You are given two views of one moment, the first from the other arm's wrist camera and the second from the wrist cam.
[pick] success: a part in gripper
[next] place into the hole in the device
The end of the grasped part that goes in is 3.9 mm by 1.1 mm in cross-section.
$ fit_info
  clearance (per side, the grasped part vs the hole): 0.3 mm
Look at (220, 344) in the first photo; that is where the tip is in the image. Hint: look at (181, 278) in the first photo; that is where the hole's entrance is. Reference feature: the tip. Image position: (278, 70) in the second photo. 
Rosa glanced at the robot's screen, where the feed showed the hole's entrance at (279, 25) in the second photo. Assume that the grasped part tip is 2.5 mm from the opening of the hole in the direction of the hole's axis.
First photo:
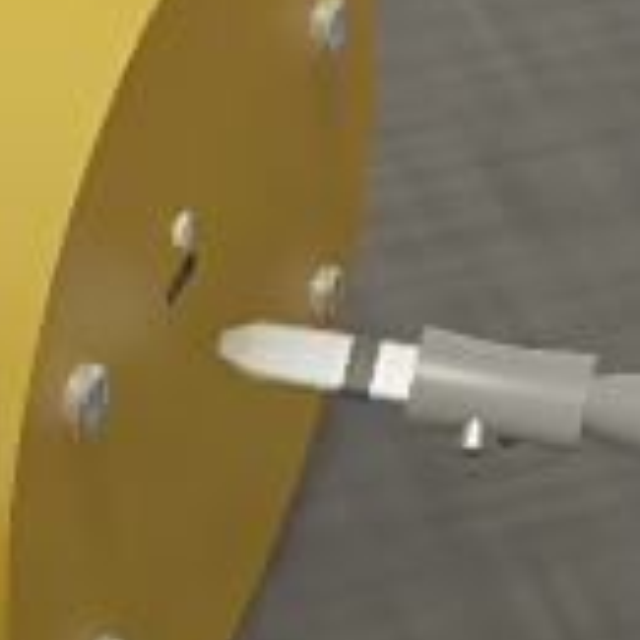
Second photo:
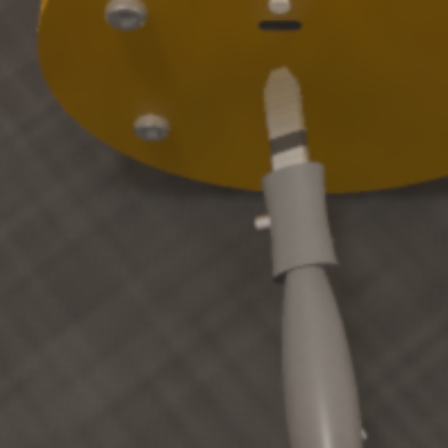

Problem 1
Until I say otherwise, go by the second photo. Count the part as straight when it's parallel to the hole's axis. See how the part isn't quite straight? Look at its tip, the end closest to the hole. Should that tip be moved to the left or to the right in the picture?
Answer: Right
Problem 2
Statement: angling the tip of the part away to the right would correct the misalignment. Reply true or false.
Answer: true
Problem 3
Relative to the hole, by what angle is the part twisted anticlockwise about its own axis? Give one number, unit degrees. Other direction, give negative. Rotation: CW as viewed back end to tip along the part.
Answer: 25
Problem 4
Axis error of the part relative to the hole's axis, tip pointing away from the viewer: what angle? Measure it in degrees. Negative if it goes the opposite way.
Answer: 0
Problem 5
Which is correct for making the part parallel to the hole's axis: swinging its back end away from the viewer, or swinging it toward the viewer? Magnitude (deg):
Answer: 0°
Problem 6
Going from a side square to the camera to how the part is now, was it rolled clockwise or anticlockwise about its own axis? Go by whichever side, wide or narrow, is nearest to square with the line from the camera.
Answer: anticlockwise
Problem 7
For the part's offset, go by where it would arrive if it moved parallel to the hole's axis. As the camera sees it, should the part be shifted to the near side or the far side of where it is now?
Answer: the near side
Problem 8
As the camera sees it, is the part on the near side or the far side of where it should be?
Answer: the far side
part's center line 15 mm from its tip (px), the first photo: (463, 385)
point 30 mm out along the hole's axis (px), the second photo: (279, 311)
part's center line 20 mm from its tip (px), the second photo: (302, 249)
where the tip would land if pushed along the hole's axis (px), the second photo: (278, 49)
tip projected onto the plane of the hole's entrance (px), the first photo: (183, 334)
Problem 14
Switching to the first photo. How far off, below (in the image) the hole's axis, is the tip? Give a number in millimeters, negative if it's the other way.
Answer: 3.2
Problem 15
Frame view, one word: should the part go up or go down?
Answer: up
